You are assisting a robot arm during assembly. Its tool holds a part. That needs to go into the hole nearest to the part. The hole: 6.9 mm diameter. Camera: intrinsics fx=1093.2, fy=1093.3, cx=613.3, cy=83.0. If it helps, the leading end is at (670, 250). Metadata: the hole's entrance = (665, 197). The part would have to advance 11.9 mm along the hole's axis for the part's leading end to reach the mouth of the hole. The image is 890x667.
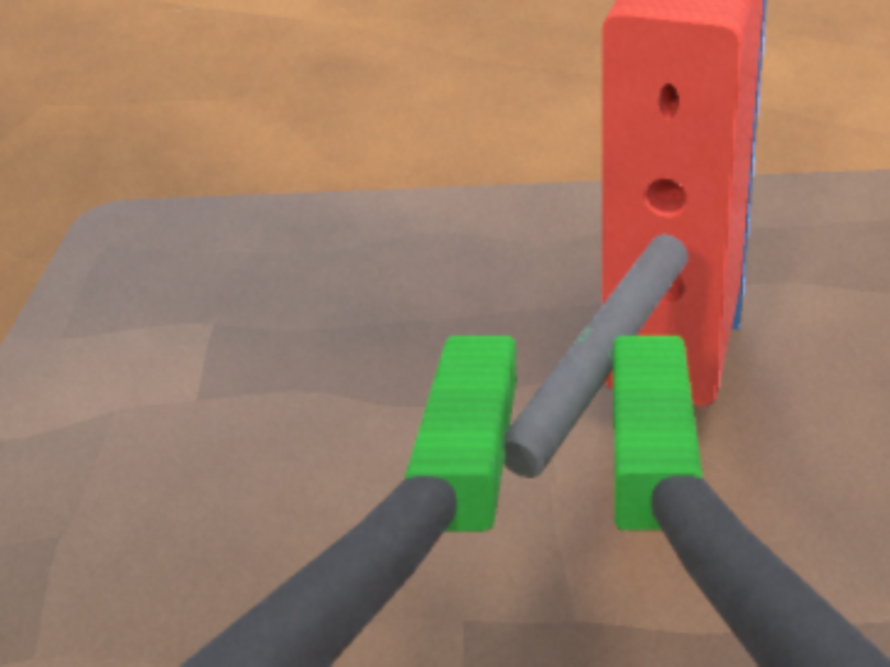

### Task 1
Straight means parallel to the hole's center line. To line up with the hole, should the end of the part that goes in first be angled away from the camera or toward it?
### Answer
toward
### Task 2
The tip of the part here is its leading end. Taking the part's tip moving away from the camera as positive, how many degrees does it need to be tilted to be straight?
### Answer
-2°
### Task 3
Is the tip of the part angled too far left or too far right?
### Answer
Too far right
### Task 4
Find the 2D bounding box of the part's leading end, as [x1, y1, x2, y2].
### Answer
[655, 236, 685, 264]
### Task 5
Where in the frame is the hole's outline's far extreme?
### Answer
(660, 213)
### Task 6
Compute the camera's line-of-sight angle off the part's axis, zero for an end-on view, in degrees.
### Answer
38°
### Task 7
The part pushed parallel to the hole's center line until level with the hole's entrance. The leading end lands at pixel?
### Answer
(683, 208)
